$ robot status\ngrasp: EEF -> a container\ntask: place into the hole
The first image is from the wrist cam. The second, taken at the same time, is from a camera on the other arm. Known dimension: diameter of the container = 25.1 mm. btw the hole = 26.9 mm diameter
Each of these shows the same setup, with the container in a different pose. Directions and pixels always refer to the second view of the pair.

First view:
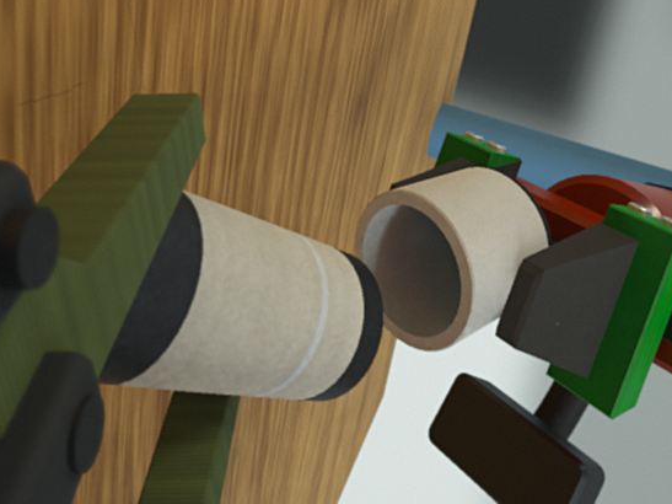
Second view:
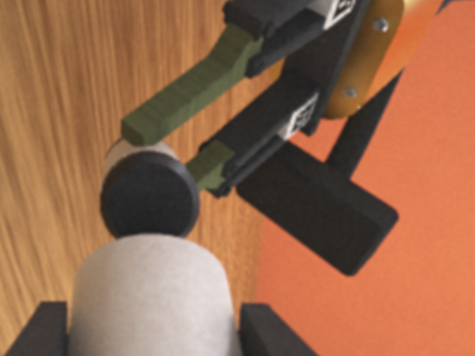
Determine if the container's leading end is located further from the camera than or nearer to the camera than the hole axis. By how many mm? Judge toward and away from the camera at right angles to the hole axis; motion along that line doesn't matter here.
3.4 mm nearer
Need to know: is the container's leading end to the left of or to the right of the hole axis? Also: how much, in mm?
1.3 mm right
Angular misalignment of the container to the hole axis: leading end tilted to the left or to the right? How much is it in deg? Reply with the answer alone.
3 degrees right
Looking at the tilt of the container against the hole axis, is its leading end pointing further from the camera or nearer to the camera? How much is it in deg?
30 degrees nearer
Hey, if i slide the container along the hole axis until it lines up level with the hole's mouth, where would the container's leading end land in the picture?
(155, 276)

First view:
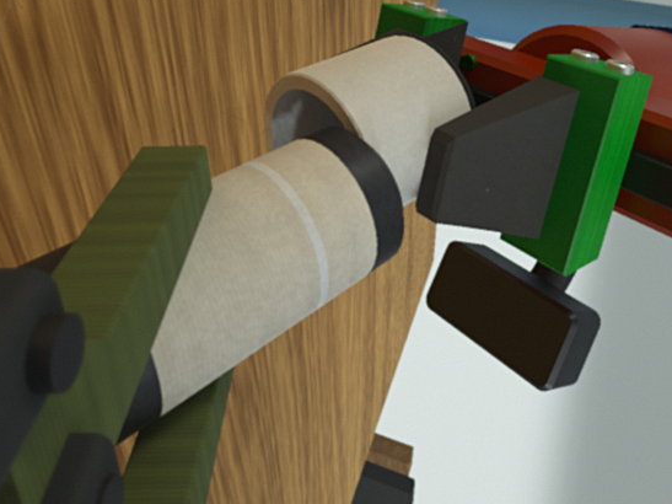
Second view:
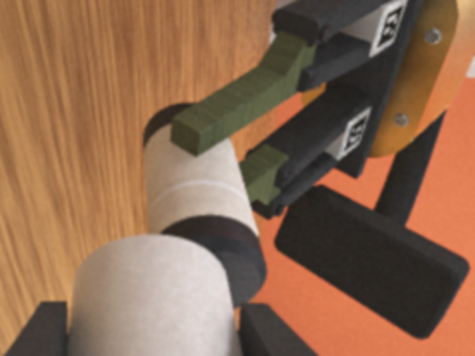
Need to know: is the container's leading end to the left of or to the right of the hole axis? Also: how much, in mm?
12.9 mm right
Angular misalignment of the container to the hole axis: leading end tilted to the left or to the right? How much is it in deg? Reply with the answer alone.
0 degrees
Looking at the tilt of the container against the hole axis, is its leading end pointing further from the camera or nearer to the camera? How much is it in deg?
0 degrees
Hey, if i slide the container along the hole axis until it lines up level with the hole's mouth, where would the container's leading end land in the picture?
(210, 285)

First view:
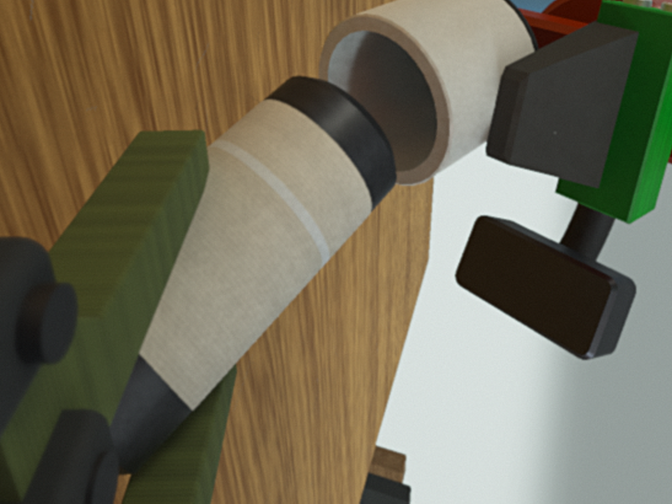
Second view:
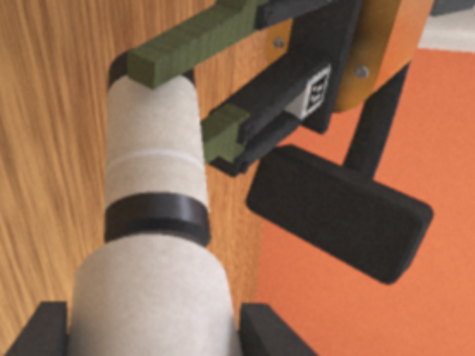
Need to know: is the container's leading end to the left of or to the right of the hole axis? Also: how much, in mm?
2.3 mm right
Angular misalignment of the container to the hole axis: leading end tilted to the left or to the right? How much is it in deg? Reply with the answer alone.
2 degrees left
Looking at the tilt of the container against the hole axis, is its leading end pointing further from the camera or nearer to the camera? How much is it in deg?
20 degrees further
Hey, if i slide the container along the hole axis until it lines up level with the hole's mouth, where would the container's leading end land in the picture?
(160, 287)

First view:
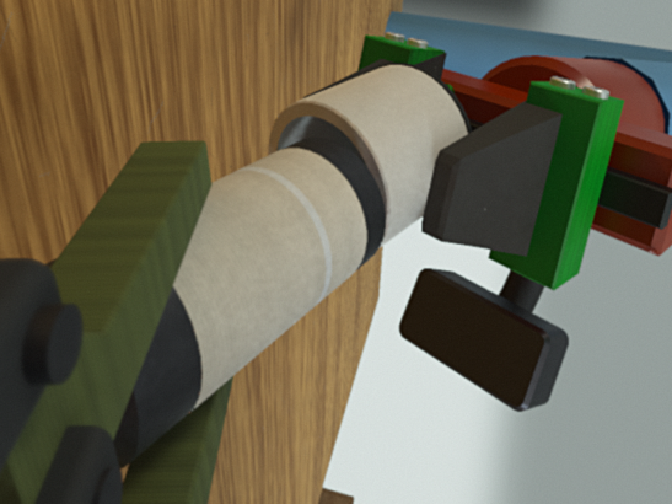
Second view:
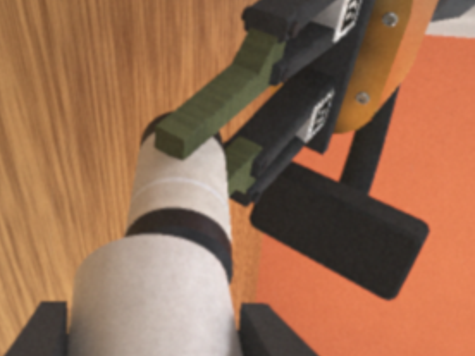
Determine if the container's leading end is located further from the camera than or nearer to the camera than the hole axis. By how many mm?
0.7 mm further
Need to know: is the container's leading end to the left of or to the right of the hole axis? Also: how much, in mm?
5.8 mm right
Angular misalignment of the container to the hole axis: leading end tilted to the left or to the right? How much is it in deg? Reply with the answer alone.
7 degrees left
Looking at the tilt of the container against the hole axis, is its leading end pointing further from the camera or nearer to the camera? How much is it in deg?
5 degrees nearer
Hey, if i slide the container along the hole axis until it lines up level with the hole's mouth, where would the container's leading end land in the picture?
(176, 287)

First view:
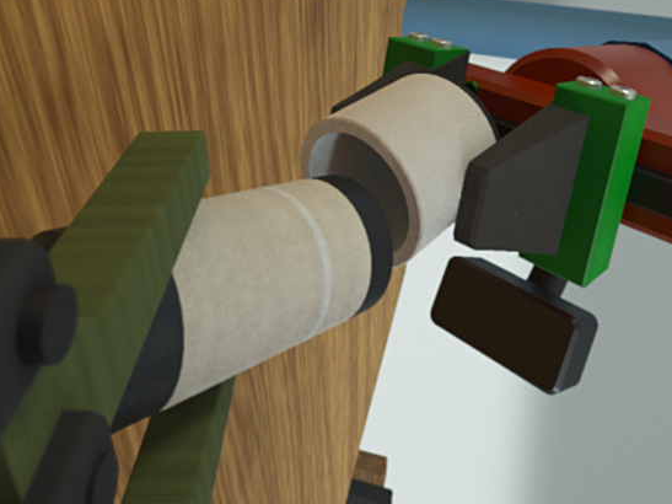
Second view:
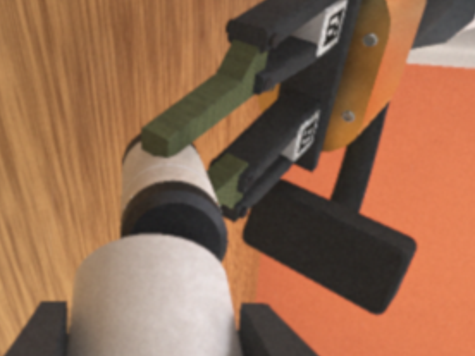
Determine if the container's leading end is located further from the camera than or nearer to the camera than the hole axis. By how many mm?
1.7 mm nearer
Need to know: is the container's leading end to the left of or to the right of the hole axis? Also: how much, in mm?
6.3 mm right
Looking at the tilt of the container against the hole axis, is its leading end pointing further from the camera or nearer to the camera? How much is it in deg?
19 degrees nearer
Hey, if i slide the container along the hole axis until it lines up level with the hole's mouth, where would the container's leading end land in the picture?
(178, 280)
